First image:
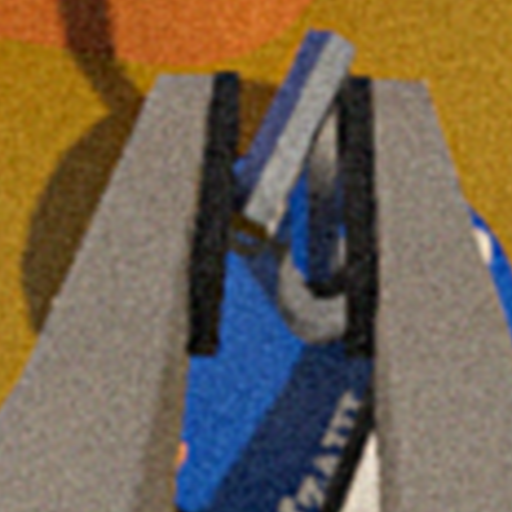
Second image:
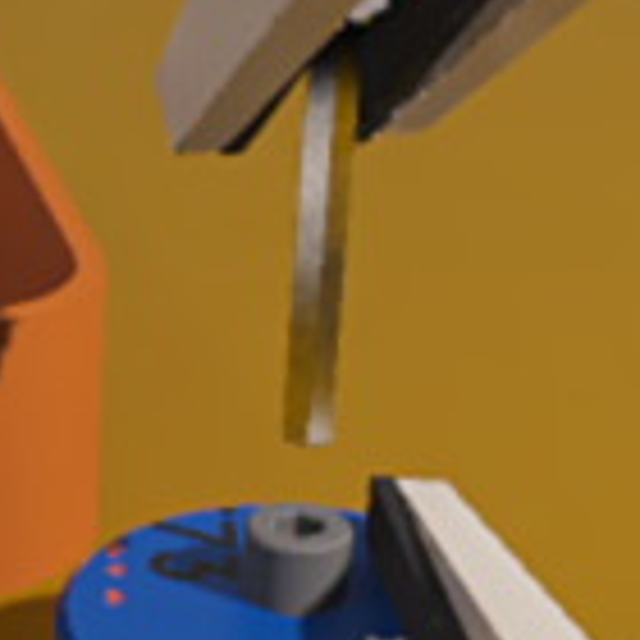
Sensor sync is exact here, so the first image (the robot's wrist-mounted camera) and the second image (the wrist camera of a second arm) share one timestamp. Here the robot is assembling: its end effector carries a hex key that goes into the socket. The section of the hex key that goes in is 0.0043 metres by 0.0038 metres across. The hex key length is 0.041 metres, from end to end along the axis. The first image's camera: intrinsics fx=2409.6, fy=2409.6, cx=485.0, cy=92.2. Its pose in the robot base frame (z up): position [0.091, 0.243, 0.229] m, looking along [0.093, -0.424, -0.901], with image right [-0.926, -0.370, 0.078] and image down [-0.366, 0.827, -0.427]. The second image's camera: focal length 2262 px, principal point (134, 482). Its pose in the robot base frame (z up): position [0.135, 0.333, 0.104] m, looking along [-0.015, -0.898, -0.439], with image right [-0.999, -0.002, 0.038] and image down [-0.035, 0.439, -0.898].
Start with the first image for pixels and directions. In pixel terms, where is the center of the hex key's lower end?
(315, 261)
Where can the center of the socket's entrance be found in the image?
(324, 277)
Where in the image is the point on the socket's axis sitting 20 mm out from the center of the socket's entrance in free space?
(329, 192)
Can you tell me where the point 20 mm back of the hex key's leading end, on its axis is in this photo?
(317, 171)
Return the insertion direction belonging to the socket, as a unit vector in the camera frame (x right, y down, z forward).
[-0.08, 0.43, 0.90]
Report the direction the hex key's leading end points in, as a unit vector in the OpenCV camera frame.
[-0.07, 0.43, 0.90]
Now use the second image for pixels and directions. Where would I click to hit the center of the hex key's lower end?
(305, 437)
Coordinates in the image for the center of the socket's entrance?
(298, 523)
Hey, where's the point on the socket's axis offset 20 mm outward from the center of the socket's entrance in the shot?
(316, 294)
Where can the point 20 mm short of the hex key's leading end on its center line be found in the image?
(323, 195)
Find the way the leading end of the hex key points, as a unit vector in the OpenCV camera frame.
[-0.03, 0.90, 0.44]
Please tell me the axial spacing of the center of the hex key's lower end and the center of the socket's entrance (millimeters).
9
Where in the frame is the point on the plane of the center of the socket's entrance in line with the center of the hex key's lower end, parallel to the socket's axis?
(298, 535)
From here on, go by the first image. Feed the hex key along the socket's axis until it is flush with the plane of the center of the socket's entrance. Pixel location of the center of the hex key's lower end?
(314, 296)
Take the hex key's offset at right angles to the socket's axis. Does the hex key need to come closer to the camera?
No.
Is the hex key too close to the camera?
Yes.
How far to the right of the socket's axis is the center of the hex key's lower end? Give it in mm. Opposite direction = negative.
-1
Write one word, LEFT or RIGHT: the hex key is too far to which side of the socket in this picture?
LEFT
